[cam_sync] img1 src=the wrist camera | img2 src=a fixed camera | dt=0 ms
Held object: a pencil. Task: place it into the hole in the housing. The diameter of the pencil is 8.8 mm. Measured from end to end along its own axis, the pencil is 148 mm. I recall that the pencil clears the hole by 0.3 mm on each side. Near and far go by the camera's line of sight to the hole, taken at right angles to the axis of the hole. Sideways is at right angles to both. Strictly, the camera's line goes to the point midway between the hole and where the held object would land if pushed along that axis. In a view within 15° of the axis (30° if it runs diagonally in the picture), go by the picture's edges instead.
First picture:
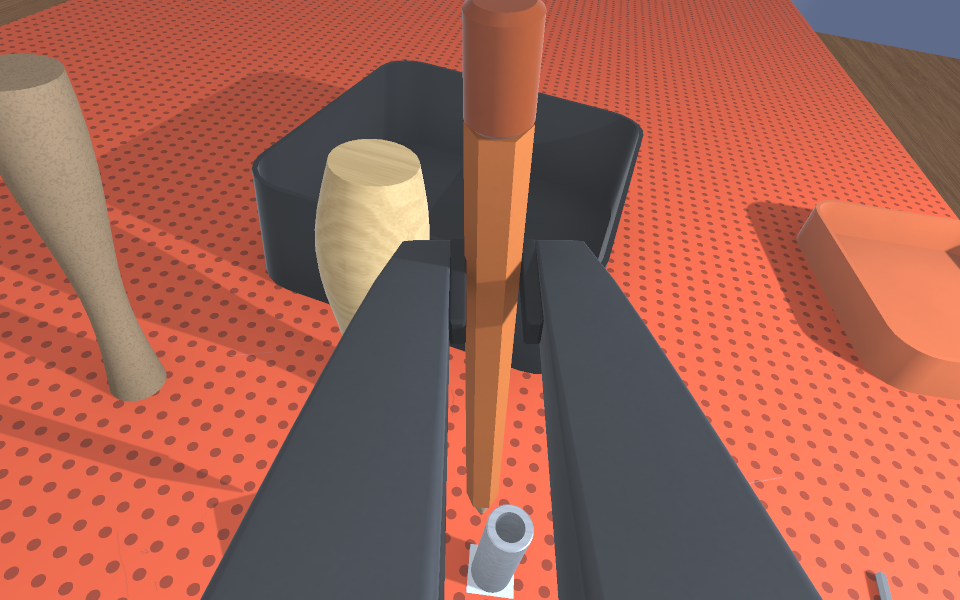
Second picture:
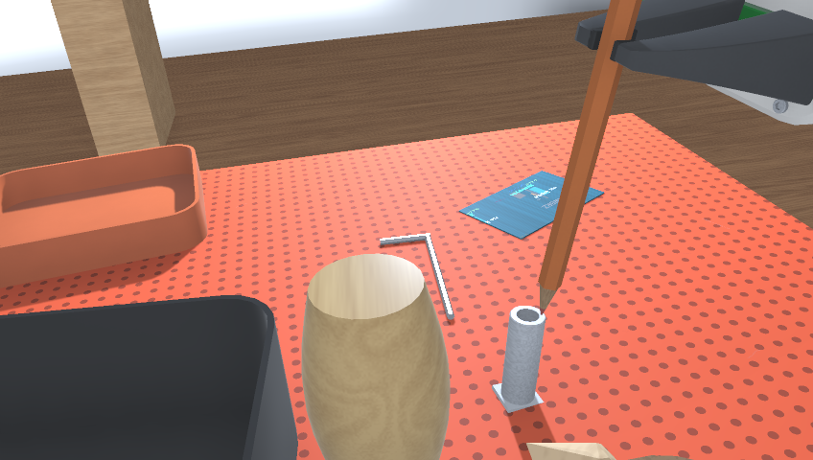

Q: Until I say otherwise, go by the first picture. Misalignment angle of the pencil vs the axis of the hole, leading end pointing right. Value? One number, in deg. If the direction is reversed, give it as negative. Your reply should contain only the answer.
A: 5

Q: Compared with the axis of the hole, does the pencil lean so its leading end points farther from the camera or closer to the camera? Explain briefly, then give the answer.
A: Leading end at (481, 513)
50 mm back along its center line: (484, 435)
If it were straight, that would be at (508, 429)
The difference has a component of 14.4 px closer to the camera
At about 3.81 px/mm, that's 14.4 / 3.81 = 3.8 mm
Its tail end leans asin(3.8 / 50) = 4° that way, so its leading end points farther from the camera
Answer: Farther

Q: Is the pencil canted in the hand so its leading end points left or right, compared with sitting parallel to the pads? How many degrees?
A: 0 deg
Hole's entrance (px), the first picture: (510, 527)
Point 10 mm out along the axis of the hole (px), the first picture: (516, 514)
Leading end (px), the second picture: (541, 314)
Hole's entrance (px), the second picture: (527, 315)
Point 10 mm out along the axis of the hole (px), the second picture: (530, 294)
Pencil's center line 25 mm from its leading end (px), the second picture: (555, 262)
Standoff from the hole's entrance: 7.0 mm
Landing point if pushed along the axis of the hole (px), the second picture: (539, 328)
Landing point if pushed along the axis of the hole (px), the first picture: (478, 522)

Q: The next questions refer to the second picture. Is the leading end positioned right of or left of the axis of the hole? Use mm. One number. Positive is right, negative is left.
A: 5.1
